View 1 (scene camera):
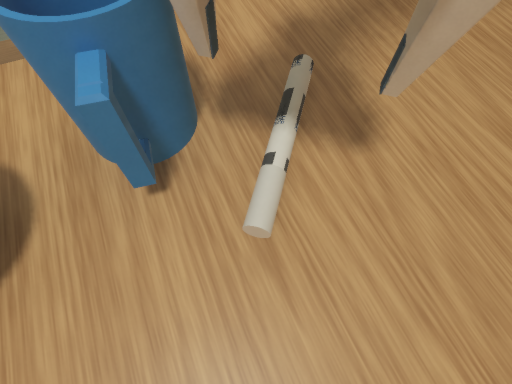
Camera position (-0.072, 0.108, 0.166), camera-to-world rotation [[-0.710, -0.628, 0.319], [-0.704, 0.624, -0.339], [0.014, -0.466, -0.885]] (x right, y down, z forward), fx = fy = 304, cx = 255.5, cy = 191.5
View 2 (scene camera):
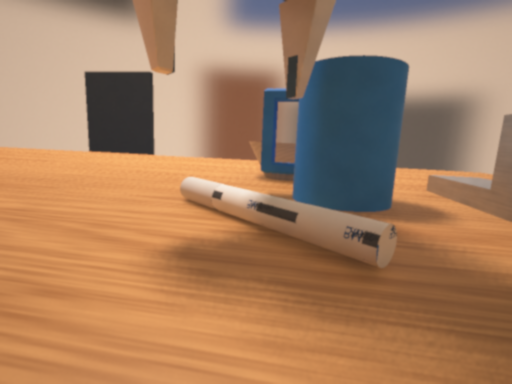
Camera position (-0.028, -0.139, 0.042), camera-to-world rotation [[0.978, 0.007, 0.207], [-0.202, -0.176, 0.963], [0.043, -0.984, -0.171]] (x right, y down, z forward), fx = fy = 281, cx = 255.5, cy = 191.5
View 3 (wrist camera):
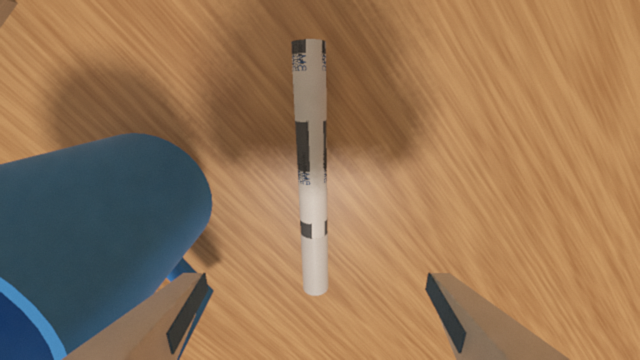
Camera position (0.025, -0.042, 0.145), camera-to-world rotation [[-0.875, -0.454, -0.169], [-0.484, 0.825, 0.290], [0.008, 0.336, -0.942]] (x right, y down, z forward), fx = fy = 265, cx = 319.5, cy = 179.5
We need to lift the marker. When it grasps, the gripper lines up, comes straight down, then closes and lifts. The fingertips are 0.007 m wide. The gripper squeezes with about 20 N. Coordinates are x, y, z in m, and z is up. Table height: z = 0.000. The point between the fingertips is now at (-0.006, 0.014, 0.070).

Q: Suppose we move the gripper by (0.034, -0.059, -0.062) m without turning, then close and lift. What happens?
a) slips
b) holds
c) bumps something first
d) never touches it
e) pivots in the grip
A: b
